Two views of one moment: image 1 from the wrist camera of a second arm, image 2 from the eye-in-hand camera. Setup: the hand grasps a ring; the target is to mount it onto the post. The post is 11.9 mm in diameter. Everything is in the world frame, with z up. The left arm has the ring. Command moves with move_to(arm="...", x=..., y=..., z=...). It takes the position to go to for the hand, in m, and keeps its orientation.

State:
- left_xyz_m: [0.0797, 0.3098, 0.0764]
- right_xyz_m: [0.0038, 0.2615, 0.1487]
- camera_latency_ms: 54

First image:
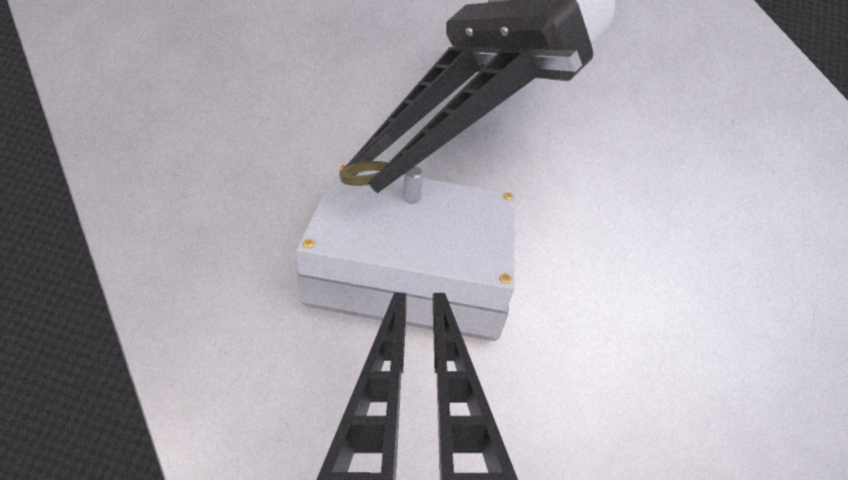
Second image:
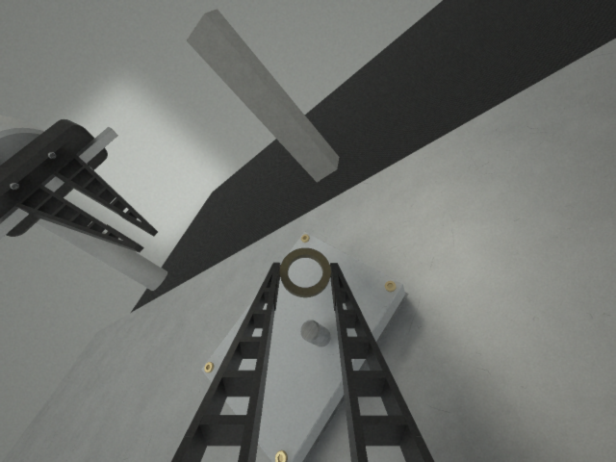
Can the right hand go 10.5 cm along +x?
move_to(arm="right", x=0.1088, y=0.2615, z=0.1487)
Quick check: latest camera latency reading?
54 ms
